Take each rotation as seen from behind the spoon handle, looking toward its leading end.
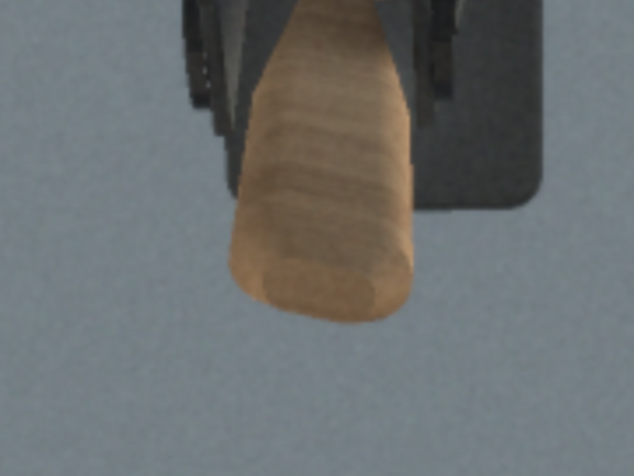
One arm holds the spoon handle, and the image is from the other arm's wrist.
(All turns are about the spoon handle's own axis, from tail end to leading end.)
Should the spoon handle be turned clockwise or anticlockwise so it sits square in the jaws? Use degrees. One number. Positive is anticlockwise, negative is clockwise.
-16
